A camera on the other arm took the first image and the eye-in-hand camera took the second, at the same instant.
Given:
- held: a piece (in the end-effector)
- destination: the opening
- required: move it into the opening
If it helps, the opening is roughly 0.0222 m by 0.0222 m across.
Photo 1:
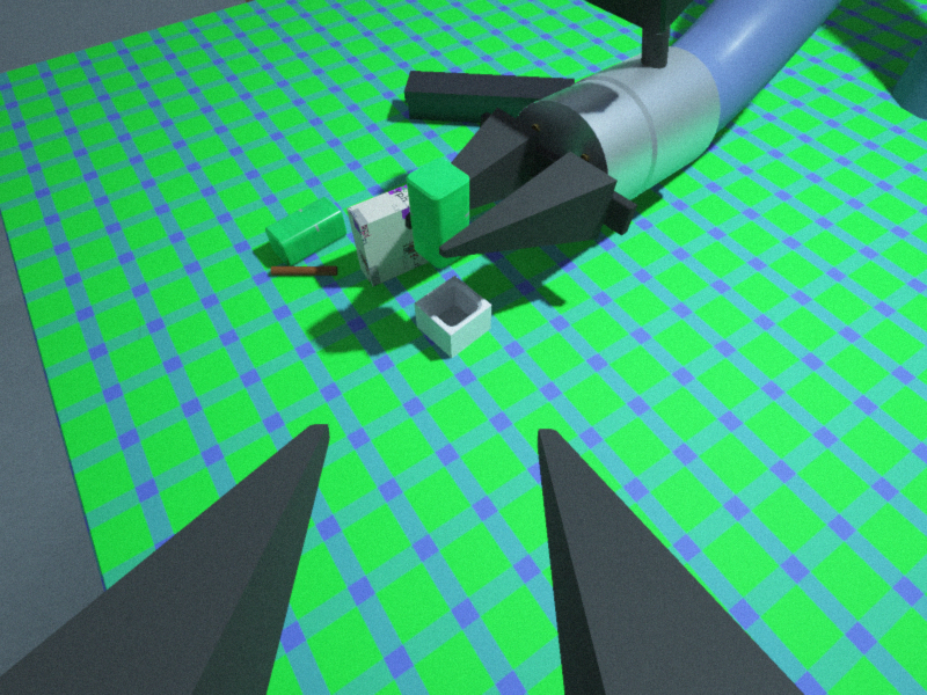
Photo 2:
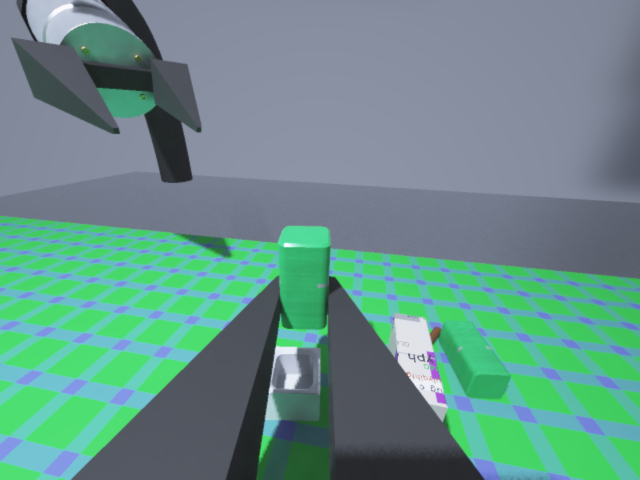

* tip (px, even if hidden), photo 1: (442, 249)
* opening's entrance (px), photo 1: (452, 303)
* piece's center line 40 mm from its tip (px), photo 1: (437, 183)
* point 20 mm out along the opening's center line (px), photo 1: (451, 279)
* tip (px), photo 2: (304, 315)
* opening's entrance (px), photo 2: (293, 367)
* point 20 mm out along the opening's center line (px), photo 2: (293, 340)
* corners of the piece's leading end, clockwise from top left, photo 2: (287, 302), (324, 303), (324, 330), (282, 328)
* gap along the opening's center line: 36.9 mm
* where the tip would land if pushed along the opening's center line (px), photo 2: (304, 367)
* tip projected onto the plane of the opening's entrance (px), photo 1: (445, 297)
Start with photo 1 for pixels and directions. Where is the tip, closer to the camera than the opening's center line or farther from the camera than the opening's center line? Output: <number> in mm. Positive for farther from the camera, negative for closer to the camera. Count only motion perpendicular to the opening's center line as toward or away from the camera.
4.7
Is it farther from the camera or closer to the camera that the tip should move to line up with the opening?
closer
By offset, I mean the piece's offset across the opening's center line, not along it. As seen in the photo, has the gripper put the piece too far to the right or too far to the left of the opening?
It has put it too far to the left.
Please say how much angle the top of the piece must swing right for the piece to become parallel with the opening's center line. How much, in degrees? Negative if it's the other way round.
0
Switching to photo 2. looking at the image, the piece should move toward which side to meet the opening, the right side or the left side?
the left side
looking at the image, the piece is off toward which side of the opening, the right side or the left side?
the right side
